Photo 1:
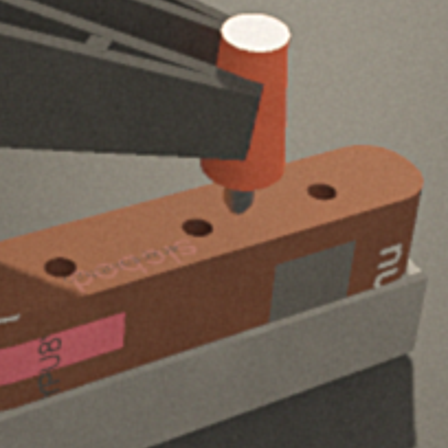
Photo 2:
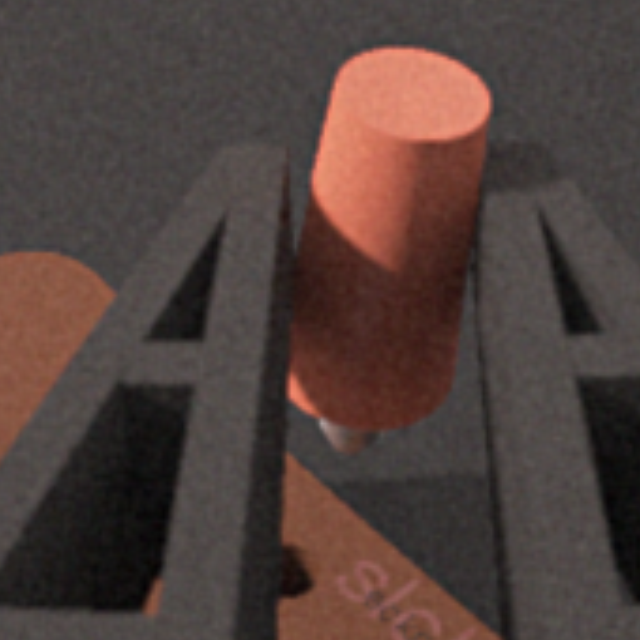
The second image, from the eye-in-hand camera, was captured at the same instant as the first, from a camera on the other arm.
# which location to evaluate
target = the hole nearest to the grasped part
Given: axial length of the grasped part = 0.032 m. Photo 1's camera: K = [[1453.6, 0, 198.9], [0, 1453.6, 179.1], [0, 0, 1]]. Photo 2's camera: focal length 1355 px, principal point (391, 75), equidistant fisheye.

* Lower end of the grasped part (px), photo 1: (237, 208)
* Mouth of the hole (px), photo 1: (197, 227)
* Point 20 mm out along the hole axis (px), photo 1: (207, 120)
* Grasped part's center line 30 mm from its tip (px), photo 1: (254, 42)
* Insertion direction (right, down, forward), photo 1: [-0.07, 0.83, 0.55]
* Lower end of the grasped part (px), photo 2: (349, 439)
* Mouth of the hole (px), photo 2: (285, 570)
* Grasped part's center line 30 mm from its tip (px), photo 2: (409, 115)
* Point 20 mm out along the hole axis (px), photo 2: (288, 398)
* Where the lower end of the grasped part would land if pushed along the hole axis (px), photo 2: (345, 503)
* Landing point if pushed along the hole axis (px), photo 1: (233, 251)
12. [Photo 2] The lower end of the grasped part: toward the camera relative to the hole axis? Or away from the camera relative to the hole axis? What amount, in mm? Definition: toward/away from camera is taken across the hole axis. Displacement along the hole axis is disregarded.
Away, 7 mm
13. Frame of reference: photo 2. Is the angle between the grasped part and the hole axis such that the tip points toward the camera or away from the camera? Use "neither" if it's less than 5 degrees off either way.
neither
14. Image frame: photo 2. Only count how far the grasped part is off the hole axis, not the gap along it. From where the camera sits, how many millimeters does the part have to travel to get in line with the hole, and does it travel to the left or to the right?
4 mm, to the left
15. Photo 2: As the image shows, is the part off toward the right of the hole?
Yes
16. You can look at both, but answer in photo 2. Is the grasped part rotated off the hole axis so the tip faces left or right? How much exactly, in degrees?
Left, 4 degrees
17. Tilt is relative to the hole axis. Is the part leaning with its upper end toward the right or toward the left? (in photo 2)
Its upper end is leaning toward the right.
